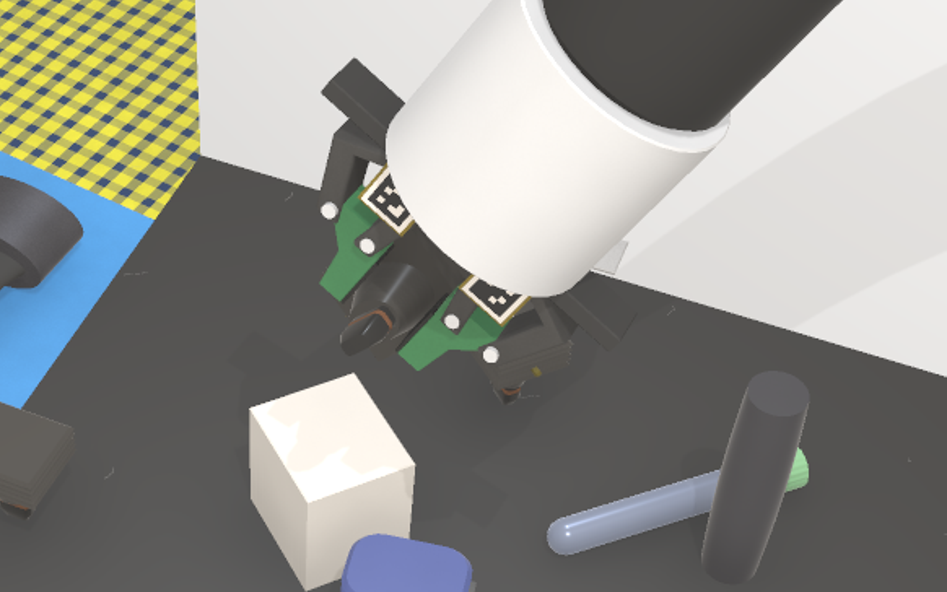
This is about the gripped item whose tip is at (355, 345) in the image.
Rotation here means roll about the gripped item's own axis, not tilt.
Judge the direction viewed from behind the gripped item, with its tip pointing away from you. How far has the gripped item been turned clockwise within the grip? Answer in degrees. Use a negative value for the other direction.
-17
